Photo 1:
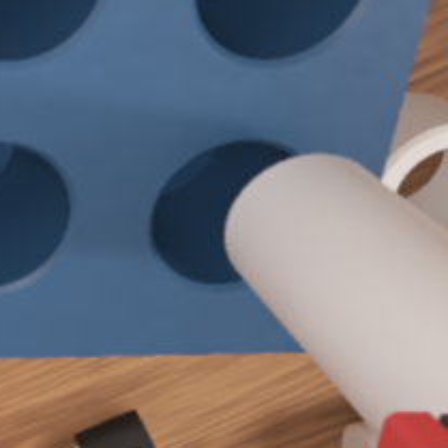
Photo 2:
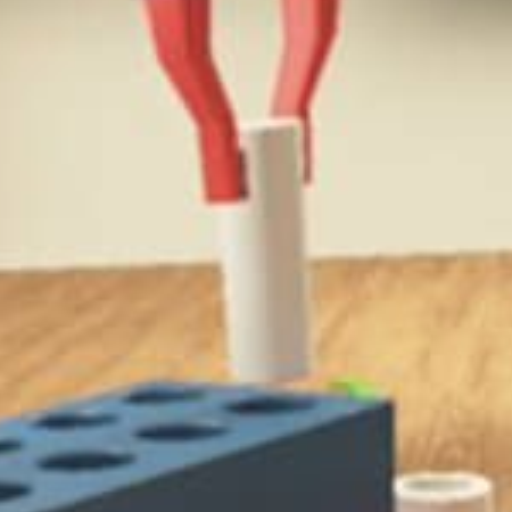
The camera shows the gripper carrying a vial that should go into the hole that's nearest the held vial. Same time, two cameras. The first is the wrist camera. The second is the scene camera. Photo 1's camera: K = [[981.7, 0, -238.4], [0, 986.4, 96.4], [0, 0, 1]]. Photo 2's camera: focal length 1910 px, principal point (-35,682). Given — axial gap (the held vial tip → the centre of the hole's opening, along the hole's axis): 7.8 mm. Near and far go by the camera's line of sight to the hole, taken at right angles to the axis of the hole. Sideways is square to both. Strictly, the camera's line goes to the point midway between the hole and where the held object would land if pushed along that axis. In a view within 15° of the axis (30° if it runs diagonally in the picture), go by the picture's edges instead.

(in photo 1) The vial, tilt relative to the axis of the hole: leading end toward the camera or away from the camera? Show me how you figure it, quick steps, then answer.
If it were straight, the vial would be seen about 42° from end-on
It's seen about 39° from end-on
Its rear end leans 42 - 39 = 3° toward the camera, so its leading end points away from the camera
Answer: away
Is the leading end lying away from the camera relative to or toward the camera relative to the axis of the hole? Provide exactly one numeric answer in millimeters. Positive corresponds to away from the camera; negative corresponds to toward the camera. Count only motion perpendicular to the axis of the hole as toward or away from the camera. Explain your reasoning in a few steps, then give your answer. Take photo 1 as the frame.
Photo 1: leading end at (301,222), hole at (234,218)
Photo 2: leading end at (273,376), hole at (269,405)
Let g be the gap along the axis, d the offset away from photo 1's camera, and s the offset downward in photo 1
s ≈ -7.2 mm
In photo 1 it looks 7.1 mm out along the axis: 0.64 g + 0.77 d + 0.02 s = 7.1
In photo 2 it looks 9.1 mm out along the axis: 0.98 g + 0.04 d - 0.18 s = 9.1
Solving: g = 7.8 mm, d = 2.9 mm
Answer: 2.9
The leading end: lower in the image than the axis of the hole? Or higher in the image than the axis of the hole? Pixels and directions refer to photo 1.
higher
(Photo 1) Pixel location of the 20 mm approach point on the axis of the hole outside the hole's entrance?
(295,279)
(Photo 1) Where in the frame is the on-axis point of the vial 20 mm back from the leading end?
(368,285)
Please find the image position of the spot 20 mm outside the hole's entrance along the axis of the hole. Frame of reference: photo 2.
(268,342)
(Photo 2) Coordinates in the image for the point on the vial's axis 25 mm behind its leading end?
(268,298)
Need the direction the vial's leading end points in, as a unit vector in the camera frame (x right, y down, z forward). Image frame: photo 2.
[0.12, 0.94, 0.33]
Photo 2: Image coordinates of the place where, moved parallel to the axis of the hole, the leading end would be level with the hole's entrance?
(273,400)
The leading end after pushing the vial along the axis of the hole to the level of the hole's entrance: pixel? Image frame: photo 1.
(276,200)
